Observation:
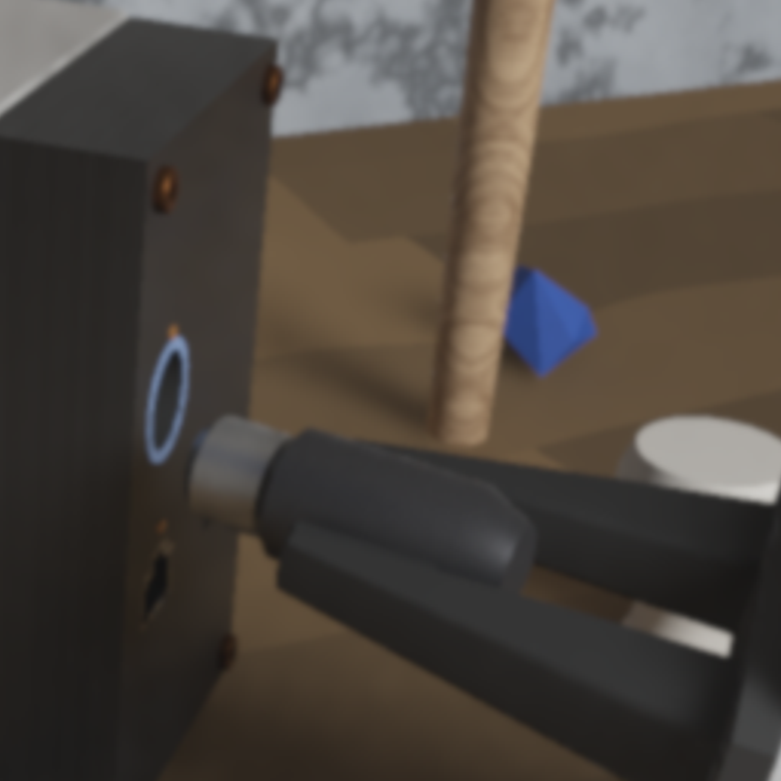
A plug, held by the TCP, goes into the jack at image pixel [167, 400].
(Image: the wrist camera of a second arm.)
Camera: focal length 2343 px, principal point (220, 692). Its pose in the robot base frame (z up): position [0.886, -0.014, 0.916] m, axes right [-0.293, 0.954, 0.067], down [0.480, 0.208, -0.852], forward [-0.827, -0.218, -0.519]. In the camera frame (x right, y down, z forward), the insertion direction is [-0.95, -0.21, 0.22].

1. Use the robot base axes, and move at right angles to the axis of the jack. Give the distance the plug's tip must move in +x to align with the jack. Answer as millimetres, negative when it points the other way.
-16

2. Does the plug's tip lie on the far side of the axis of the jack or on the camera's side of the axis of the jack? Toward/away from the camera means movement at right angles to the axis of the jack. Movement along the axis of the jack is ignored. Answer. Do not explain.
Camera's side

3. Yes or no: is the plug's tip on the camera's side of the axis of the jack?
Yes

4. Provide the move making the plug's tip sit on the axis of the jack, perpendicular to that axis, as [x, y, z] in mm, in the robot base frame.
[-15.9, 0.0, 0.7]

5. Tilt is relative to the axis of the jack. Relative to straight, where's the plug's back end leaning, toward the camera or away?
It's leaning toward the camera.

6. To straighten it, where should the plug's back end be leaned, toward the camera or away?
It should be leaned away from the camera.

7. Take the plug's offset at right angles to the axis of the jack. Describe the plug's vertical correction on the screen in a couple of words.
Move it up

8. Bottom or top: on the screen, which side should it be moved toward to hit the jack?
top

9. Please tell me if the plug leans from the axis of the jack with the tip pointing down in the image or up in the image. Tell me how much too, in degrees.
Up, 7 degrees

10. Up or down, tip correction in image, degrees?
Down 7°

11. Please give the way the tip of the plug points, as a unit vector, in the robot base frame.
[-0.19, -0.98, 0.04]

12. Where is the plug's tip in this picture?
(201, 462)

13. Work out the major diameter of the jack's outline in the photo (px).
105 px

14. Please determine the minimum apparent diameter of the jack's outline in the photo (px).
27 px

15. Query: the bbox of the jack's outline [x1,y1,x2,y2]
[151, 348, 183, 451]

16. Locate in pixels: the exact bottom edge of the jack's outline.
(158, 451)

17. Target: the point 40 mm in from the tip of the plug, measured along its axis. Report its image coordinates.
(469, 553)

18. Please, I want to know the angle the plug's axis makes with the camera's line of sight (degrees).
67 degrees

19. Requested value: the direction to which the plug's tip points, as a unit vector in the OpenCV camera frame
[-0.88, -0.33, 0.35]

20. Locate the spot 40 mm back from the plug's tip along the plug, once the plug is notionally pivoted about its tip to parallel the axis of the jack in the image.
(488, 518)

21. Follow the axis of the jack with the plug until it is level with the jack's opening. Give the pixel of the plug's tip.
(131, 449)
